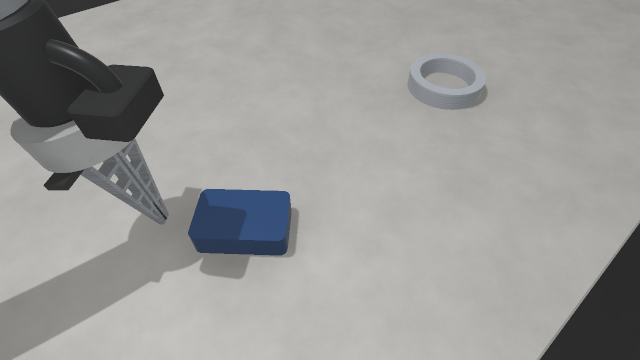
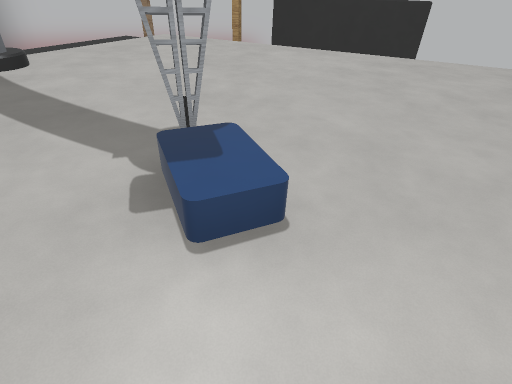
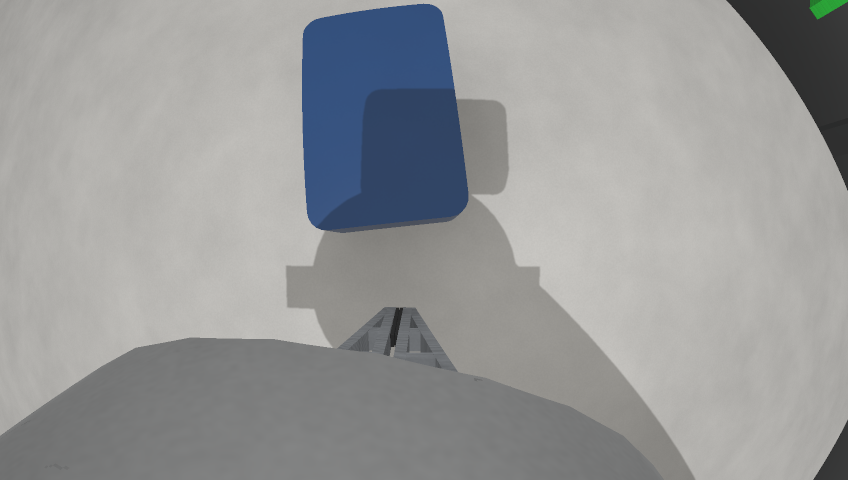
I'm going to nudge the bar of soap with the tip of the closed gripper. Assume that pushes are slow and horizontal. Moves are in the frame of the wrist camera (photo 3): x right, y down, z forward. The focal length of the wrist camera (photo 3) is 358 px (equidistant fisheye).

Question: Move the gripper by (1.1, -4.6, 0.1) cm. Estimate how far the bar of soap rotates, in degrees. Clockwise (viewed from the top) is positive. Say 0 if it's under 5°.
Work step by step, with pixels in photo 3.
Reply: The push goes from (399, 312) to (428, 195).
In photo 3, it goes mostly up.
The center of mass is at (381, 115).
The push's line passes right of the center of mass.
Pushing up, right of the center of mass, turns it counterclockwise.
Answer: -6
